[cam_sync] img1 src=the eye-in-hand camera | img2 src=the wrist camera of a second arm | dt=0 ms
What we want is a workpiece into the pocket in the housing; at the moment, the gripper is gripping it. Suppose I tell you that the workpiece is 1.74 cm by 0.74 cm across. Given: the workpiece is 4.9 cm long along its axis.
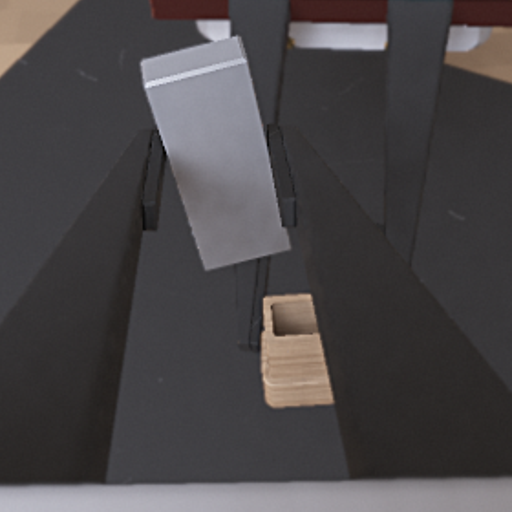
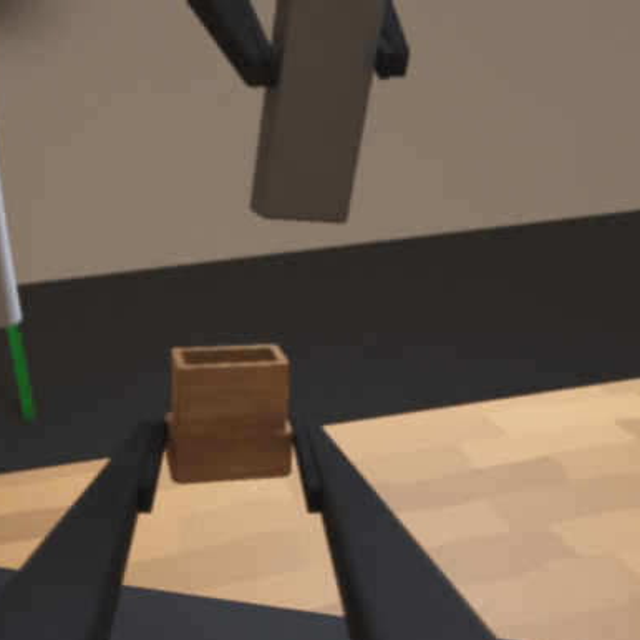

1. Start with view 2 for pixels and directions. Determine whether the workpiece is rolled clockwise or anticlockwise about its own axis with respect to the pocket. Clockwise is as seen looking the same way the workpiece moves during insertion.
Anticlockwise
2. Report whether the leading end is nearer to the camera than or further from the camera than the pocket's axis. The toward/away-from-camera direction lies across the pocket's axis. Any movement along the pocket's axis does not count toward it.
Further
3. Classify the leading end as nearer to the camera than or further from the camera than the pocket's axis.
Further
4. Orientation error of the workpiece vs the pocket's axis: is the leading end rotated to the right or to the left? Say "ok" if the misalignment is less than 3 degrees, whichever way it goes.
Left
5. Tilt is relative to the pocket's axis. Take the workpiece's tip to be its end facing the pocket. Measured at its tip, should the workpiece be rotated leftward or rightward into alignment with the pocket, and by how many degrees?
Rightward, 6°
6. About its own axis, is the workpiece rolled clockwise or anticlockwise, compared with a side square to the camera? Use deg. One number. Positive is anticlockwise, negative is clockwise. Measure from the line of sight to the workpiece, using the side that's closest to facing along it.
23
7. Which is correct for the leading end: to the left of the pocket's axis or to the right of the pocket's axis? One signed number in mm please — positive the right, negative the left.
12.4
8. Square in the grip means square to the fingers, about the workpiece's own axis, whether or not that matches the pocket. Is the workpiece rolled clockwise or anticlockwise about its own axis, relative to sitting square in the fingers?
Anticlockwise
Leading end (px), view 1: [245, 247]
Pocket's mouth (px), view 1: [314, 316]
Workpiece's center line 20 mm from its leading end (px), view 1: [226, 178]
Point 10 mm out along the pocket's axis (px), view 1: [313, 289]
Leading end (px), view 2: [297, 217]
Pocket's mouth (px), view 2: [229, 356]
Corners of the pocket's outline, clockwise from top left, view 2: [180, 351], [270, 347], [279, 361], [185, 365]
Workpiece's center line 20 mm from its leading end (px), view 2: [314, 106]
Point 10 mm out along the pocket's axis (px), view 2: [230, 306]
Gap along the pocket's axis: 26.7 mm
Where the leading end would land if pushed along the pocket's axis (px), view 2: [291, 352]
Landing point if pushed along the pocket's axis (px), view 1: [255, 324]
